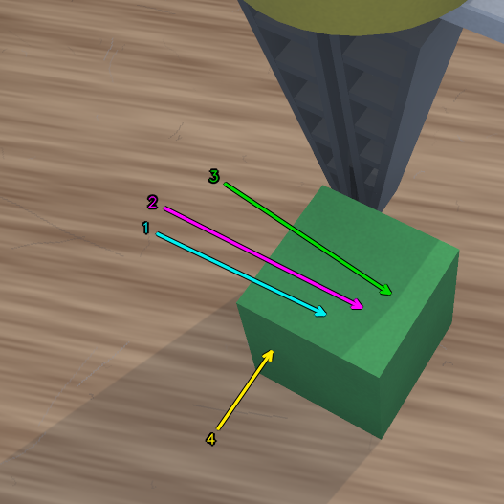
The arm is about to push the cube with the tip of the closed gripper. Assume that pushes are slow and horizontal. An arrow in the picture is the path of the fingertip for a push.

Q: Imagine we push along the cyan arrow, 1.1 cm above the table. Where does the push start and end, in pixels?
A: From (157, 233) to (324, 314)

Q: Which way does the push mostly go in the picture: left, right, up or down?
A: right

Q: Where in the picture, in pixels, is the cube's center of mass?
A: (352, 313)

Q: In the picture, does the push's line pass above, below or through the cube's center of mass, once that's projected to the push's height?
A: Through it

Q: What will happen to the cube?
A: It slides along with almost no turn.
